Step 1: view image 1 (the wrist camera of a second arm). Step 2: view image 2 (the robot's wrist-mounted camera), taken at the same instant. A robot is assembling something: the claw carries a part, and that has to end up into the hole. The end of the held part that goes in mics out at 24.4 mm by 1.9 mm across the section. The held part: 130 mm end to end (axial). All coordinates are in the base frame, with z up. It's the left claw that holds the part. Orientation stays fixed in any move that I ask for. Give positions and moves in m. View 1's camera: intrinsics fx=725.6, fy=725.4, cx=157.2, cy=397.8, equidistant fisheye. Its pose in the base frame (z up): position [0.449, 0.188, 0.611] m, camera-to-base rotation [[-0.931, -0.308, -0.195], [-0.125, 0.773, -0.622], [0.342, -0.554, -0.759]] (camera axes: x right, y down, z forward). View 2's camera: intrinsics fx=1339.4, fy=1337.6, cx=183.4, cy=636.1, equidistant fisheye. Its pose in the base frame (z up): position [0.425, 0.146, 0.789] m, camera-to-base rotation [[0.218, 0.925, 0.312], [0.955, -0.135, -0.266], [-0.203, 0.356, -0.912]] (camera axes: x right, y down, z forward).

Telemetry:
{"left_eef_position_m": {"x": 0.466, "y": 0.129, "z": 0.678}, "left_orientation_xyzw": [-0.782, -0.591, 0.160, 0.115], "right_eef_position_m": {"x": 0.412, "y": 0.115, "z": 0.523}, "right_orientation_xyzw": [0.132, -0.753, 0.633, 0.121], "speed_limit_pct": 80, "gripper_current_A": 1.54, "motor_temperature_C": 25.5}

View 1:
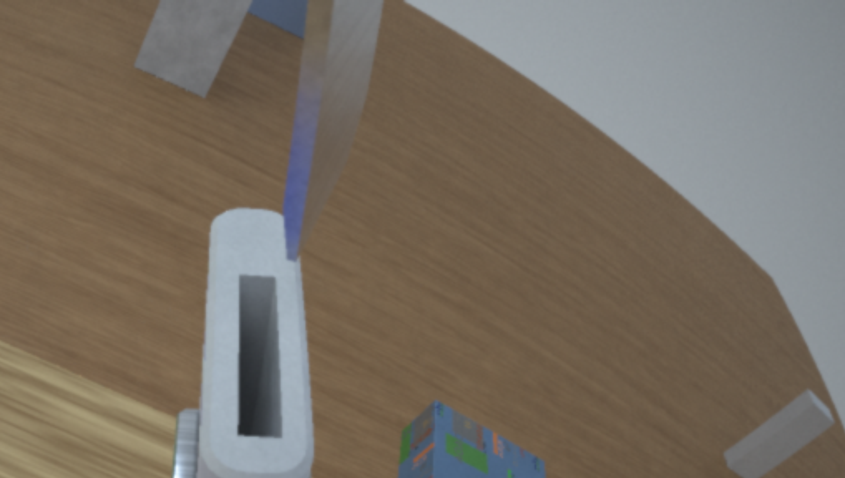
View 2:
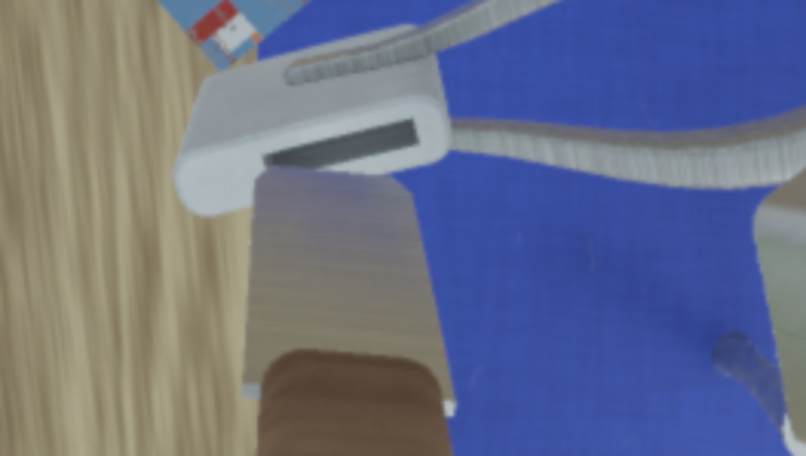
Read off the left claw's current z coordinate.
0.678 m
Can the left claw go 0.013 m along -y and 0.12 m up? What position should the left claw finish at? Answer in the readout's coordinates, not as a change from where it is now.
{"x": 0.466, "y": 0.116, "z": 0.798}
